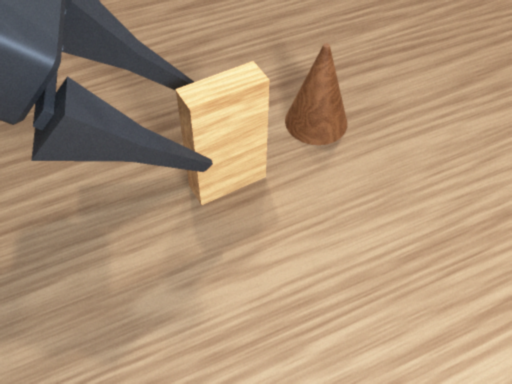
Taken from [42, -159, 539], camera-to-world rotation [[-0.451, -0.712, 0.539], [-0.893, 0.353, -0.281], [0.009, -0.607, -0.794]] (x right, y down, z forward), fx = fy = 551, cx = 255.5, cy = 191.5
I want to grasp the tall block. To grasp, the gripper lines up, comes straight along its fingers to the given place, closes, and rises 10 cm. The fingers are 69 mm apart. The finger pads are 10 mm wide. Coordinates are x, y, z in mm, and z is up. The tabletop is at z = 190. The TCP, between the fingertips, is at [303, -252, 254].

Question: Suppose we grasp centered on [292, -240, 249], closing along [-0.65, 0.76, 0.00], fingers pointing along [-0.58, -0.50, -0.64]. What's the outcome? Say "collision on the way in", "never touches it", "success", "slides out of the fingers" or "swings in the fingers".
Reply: slides out of the fingers

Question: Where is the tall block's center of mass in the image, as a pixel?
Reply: [225, 137]
